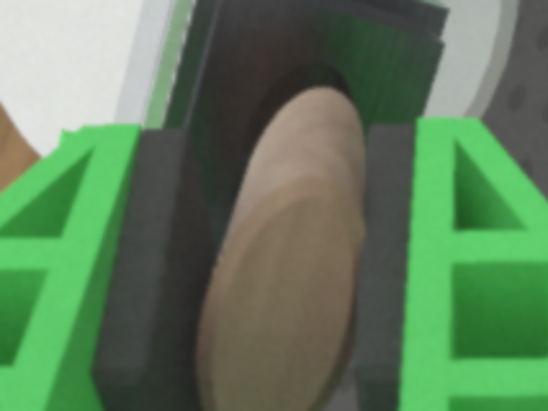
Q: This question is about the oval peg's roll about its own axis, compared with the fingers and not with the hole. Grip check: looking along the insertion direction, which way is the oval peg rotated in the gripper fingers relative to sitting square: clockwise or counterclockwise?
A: Clockwise
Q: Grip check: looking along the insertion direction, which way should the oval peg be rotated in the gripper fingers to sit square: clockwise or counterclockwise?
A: Counterclockwise
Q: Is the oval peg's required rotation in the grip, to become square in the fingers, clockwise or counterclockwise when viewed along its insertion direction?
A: Counterclockwise
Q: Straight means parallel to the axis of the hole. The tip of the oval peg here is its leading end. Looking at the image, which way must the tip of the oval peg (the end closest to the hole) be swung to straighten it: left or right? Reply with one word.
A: left
